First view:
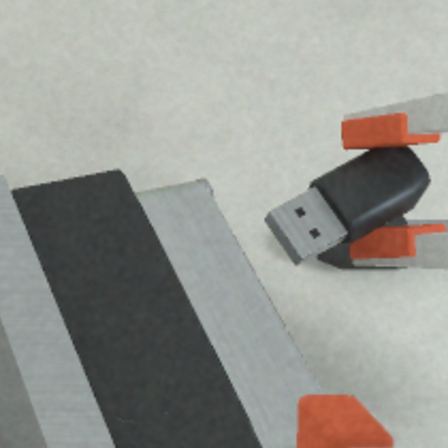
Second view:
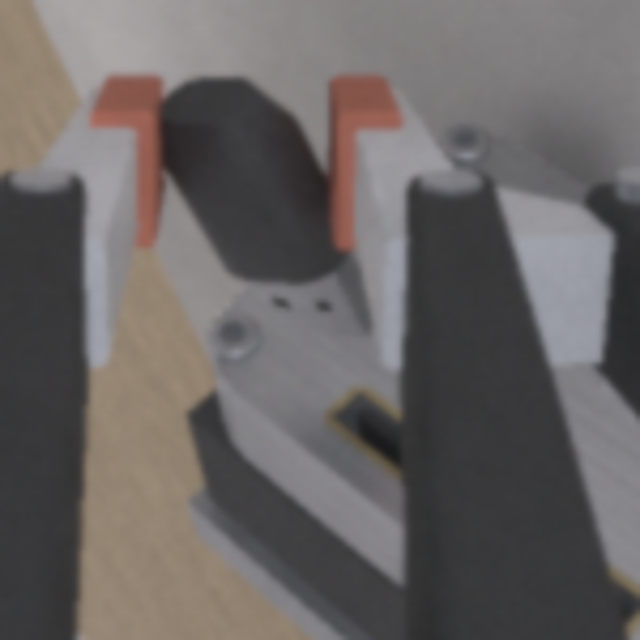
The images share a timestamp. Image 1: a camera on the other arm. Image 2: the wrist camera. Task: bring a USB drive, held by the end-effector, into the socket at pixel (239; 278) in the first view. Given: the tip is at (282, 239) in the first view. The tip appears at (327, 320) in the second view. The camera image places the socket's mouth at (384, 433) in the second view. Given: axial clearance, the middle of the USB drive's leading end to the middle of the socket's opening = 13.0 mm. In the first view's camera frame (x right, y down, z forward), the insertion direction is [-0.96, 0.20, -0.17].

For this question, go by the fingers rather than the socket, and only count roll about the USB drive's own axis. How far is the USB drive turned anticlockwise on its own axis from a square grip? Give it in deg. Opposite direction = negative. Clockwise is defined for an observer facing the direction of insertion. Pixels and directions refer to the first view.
-24

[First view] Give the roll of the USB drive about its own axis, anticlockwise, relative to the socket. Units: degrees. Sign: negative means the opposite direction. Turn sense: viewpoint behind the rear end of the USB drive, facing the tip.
24

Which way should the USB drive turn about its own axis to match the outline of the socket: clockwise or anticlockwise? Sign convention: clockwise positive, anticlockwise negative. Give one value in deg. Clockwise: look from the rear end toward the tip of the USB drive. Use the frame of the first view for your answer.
24

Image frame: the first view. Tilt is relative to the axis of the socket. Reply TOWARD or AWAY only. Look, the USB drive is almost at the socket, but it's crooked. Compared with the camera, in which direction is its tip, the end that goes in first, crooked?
TOWARD

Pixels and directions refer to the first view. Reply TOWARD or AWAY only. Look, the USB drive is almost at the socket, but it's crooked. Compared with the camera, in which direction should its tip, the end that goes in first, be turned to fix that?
AWAY

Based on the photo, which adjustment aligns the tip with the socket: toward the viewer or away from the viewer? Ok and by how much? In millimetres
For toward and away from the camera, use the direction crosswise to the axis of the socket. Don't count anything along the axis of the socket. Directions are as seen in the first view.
7 mm toward

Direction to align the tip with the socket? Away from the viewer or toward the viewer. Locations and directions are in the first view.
Toward

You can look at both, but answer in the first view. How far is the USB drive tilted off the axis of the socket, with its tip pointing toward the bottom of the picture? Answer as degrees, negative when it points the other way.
16

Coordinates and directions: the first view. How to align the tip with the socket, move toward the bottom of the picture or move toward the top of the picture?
Down

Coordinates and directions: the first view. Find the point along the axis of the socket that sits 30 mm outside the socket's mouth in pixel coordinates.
(378, 249)

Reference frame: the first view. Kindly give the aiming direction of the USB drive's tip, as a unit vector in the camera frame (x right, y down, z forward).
[-0.86, 0.45, -0.23]

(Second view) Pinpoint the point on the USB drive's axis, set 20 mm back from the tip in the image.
(261, 199)

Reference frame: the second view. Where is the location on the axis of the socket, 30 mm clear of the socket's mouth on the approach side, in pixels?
(372, 273)

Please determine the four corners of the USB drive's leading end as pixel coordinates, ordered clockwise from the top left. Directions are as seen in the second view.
(288, 301), (382, 308), (368, 340), (273, 332)

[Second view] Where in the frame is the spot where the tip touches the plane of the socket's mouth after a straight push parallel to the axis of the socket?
(335, 385)

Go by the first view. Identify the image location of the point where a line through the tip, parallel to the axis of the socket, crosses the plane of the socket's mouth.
(222, 251)

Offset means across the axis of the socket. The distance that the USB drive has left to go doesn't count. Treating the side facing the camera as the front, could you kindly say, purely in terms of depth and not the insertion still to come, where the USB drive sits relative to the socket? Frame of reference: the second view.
Behind it
